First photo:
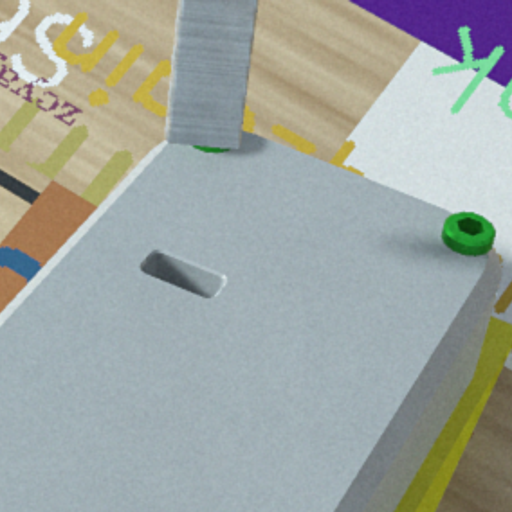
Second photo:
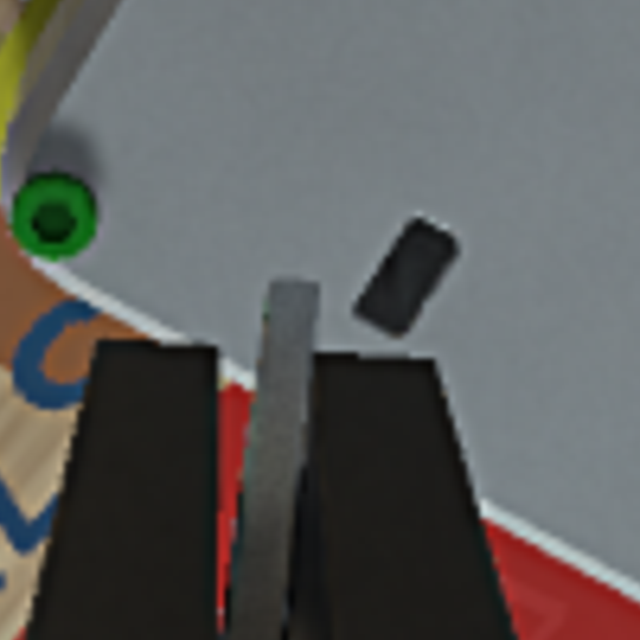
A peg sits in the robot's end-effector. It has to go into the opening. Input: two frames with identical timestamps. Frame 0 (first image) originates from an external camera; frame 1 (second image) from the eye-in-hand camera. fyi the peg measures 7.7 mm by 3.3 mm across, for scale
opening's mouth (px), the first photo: (183, 273)
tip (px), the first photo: (202, 138)
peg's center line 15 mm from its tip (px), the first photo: (217, 9)
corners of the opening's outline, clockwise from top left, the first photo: (156, 248), (227, 277), (211, 298), (139, 269)
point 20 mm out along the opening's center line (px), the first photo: (204, 118)
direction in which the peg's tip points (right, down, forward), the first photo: [-0.17, 0.75, 0.64]
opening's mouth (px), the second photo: (406, 277)
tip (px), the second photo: (291, 333)
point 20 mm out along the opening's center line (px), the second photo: (430, 417)
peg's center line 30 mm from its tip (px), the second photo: (261, 592)
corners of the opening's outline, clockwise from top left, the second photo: (413, 214), (463, 242), (399, 339), (350, 312)
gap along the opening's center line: 1.15 cm
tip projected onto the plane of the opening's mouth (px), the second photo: (286, 258)
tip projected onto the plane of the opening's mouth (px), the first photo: (191, 224)

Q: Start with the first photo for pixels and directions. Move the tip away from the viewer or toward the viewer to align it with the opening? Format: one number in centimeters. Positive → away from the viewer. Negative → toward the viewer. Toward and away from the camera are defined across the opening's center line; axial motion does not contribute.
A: -0.82

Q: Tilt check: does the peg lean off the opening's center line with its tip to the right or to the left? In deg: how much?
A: right, 1°

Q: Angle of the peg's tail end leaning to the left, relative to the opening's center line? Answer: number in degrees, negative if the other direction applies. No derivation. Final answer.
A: 1

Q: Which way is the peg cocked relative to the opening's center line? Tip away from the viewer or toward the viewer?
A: toward

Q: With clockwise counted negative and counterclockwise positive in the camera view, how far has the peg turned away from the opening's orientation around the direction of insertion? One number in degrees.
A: +27°

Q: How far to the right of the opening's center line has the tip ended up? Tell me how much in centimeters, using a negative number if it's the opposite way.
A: 0.01

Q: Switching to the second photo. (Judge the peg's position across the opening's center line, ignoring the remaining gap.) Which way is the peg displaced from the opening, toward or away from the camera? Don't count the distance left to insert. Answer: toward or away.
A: toward

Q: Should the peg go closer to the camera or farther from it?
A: Farther
